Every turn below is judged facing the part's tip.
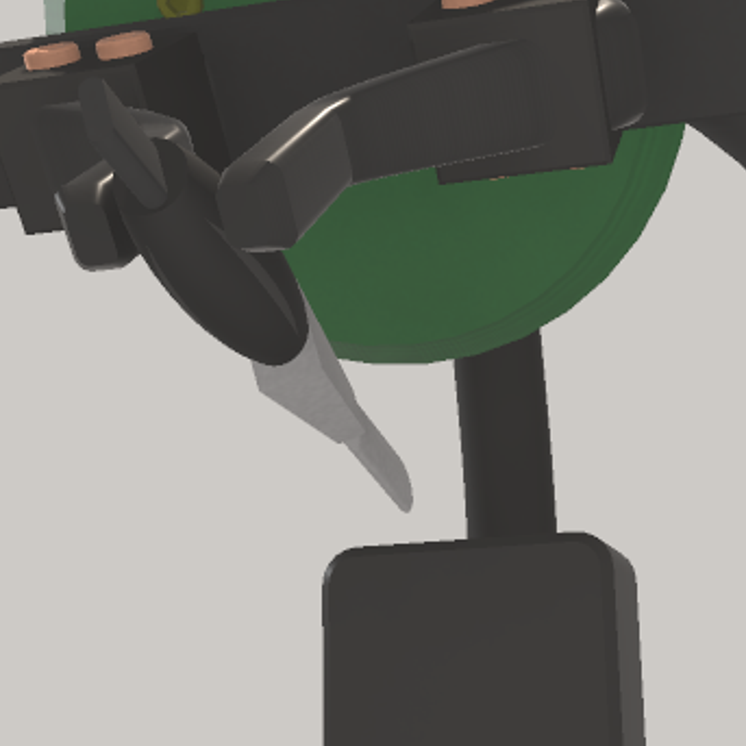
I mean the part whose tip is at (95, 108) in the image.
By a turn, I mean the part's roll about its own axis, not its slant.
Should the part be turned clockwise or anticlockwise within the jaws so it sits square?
Clockwise
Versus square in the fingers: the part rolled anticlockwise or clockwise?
Anticlockwise
